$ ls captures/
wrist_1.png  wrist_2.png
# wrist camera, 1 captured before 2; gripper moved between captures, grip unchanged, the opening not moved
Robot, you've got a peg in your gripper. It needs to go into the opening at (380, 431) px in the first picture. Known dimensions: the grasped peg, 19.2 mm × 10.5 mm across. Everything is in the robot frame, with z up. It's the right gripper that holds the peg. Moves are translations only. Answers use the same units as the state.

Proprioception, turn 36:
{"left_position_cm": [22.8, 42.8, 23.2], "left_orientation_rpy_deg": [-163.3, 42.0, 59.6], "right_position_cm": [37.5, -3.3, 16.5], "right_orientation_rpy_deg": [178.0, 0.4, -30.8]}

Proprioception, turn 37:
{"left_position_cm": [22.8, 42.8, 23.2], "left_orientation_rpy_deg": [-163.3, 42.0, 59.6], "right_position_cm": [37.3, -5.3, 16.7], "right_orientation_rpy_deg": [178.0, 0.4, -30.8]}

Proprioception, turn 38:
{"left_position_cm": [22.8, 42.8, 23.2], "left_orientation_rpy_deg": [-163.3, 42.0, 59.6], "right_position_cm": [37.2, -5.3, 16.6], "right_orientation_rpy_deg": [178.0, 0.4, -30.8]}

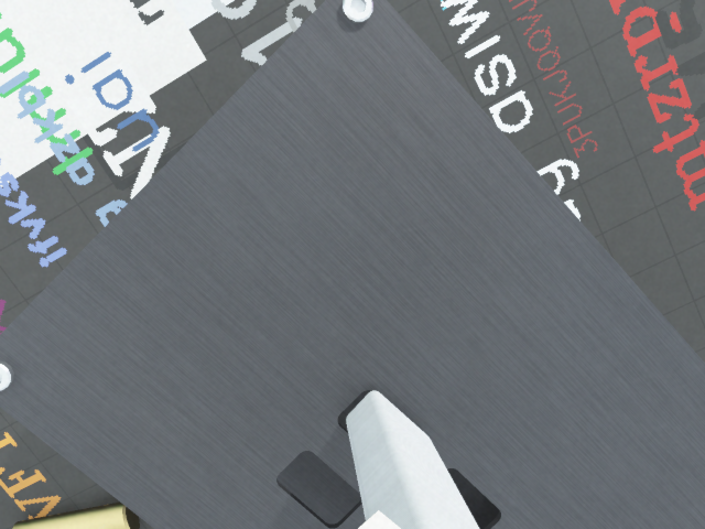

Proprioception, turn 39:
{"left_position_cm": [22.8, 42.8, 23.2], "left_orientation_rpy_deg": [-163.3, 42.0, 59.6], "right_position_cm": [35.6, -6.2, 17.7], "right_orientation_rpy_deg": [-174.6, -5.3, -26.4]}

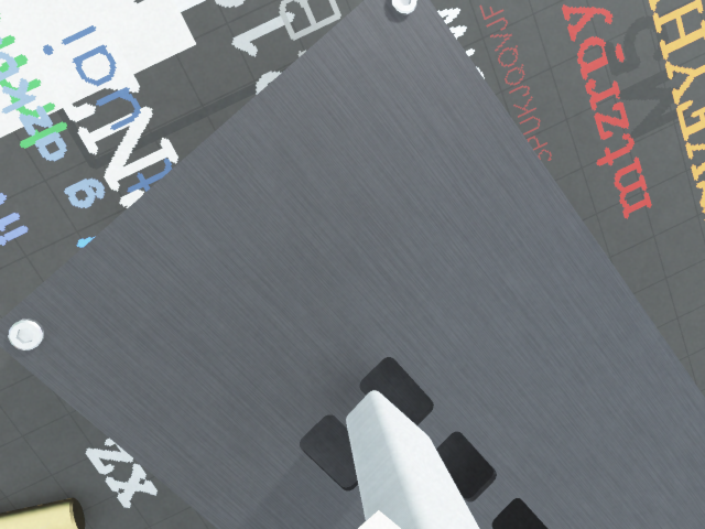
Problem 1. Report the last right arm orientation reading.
[-174.6, -5.3, -26.4]

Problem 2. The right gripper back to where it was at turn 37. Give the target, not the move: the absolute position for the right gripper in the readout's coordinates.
[37.3, -5.3, 16.7]
